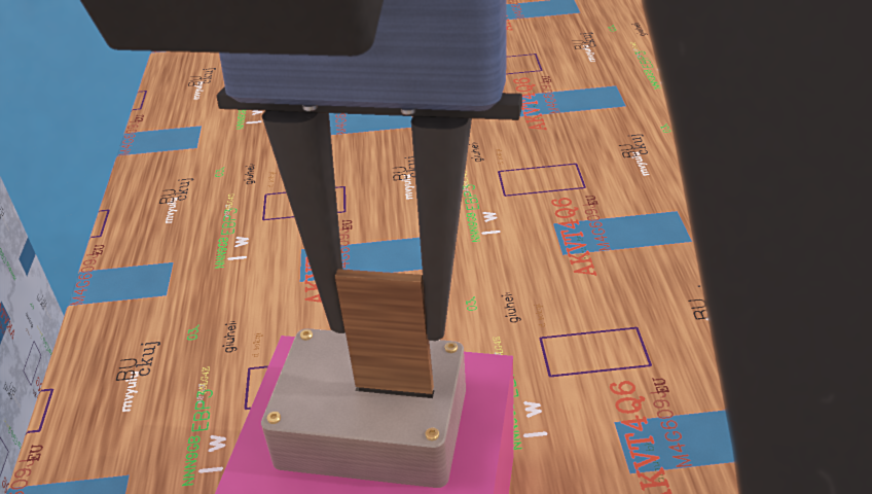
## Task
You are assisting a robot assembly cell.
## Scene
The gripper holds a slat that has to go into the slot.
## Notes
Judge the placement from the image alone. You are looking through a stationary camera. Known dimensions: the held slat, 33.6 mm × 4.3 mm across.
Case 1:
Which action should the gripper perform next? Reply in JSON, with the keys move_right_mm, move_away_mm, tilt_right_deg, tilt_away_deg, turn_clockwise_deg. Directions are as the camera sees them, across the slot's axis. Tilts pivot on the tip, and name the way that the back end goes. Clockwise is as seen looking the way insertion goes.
{"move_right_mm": -0.1, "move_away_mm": -0.1, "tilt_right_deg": 0, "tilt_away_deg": 0, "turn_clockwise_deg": 0}

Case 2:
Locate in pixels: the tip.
[394, 386]

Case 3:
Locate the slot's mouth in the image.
[394, 390]

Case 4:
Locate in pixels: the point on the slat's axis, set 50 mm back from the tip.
[382, 302]

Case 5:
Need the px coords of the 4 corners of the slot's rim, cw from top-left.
[357, 382], [434, 390], [432, 398], [355, 391]

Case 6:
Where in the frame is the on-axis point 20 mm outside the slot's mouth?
[390, 358]

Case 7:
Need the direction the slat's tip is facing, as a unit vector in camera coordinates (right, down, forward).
[0.06, 0.76, 0.64]

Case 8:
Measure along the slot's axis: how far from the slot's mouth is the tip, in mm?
2.2 mm

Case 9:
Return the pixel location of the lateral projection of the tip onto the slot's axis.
[394, 387]

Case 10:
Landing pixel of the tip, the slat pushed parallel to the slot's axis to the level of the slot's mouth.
[394, 390]

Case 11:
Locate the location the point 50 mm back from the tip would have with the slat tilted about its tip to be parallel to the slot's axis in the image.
[383, 302]
